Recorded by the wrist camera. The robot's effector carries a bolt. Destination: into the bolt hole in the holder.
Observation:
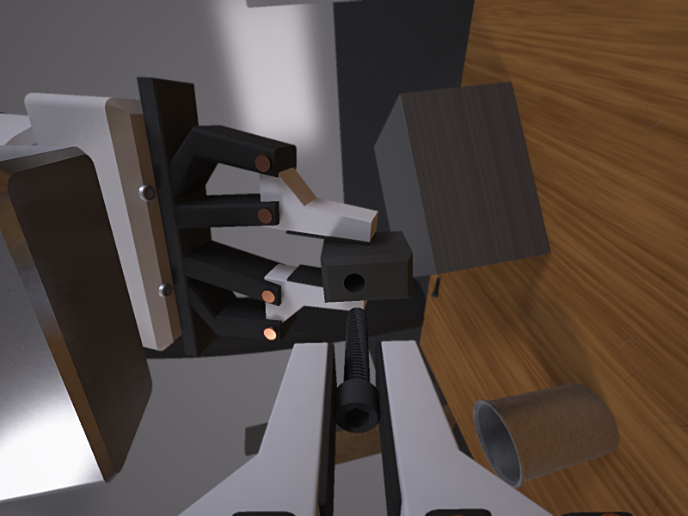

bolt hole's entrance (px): (354, 283)
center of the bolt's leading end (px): (356, 315)
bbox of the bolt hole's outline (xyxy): [343, 273, 364, 292]
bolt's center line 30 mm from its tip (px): (356, 417)
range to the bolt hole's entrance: 9.1 cm
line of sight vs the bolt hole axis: 27°
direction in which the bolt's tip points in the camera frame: [0.04, -0.38, 0.92]
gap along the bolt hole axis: 11.8 mm
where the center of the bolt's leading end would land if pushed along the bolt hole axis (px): (355, 292)

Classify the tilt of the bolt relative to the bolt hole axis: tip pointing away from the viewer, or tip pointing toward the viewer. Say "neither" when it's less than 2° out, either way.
neither

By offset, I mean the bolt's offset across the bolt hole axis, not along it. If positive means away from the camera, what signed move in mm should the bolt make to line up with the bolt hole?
-3.0 mm

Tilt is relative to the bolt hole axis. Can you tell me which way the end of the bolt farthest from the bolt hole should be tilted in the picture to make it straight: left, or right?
Right

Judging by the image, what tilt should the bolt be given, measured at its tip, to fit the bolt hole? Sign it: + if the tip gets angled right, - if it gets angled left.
-2°
